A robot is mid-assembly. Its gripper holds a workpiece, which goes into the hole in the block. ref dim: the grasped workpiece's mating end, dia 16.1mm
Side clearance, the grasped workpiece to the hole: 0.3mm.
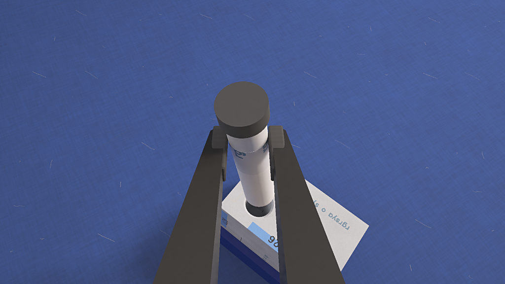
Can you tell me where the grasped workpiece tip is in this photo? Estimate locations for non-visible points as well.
[259, 193]

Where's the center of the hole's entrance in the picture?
[258, 203]

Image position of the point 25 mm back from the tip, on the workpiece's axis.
[255, 173]

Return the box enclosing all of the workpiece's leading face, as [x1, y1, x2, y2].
[246, 180, 273, 205]

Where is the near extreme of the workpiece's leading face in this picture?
[255, 205]

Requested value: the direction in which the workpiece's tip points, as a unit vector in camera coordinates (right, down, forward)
[0.09, 0.49, 0.86]

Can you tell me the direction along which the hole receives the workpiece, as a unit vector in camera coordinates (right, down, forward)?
[-0.09, 0.45, 0.89]

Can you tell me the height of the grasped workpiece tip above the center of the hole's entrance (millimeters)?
32.9 mm

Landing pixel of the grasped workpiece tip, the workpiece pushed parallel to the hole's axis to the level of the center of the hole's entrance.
[254, 210]

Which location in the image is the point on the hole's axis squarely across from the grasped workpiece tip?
[264, 185]

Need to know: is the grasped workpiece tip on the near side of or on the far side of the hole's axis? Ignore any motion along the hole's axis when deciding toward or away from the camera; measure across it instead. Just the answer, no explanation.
near side

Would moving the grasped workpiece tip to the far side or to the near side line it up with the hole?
far side

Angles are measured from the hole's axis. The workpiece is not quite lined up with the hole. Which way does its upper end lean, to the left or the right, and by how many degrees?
To the left, 10.8°
